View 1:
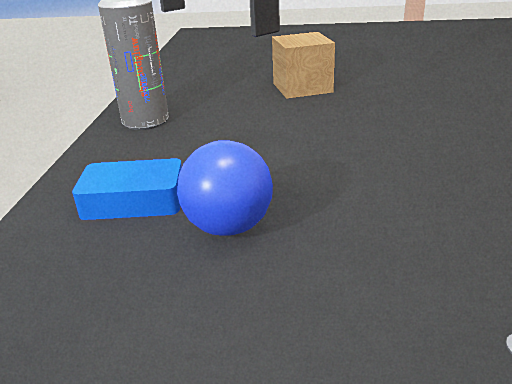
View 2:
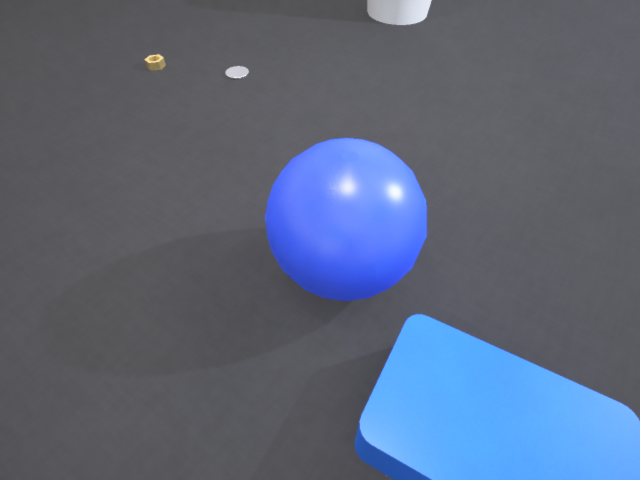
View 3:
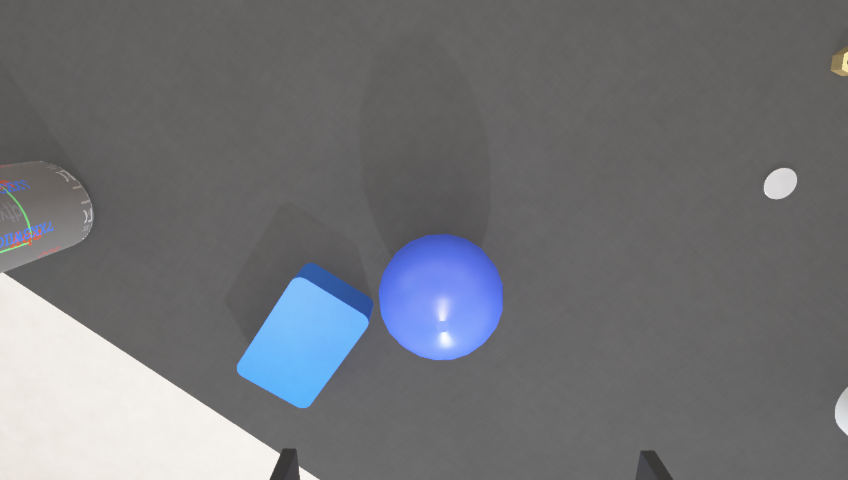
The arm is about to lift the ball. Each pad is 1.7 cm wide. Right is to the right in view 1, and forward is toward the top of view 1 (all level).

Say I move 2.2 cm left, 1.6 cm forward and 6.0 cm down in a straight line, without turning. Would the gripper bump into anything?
No
